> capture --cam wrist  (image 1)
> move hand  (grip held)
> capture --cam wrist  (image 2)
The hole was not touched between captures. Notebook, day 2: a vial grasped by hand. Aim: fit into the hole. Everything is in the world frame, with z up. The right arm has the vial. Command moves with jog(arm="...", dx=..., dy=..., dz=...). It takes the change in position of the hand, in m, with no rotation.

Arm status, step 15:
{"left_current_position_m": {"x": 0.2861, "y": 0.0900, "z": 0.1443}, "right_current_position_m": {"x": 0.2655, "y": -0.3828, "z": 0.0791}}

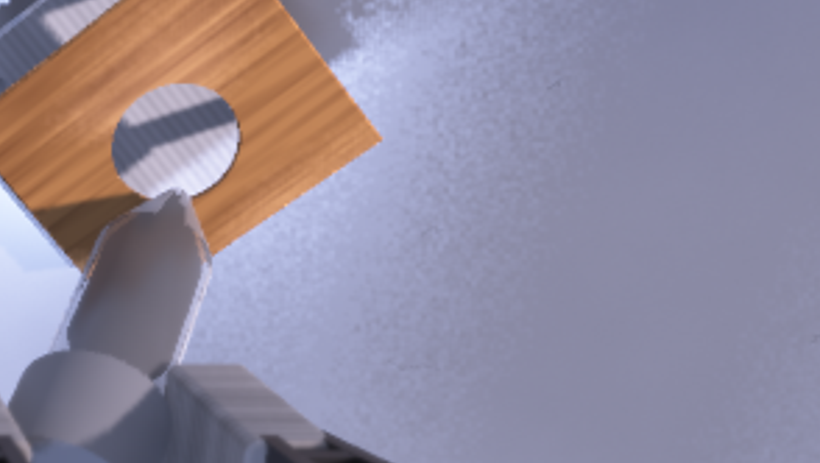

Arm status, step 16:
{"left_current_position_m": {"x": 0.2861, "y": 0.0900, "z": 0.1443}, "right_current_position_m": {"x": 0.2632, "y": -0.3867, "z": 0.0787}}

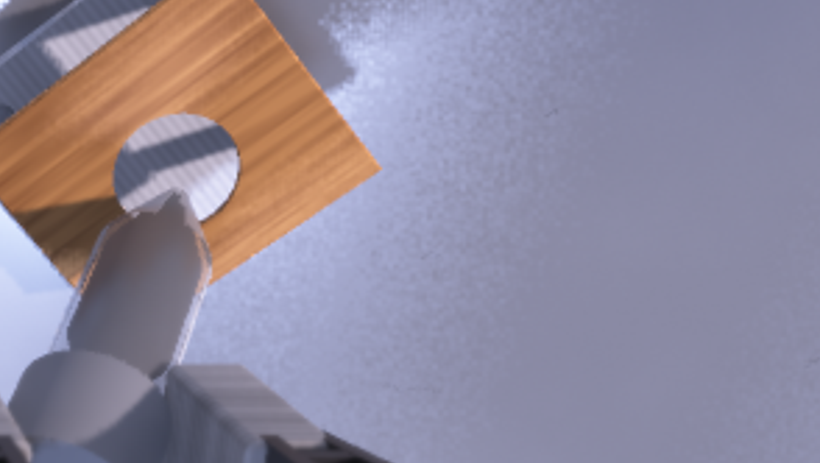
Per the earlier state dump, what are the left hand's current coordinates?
{"x": 0.2861, "y": 0.0900, "z": 0.1443}
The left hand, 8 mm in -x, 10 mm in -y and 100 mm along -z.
jog(arm="left", dx=-0.0080, dy=-0.0100, dz=-0.1000)
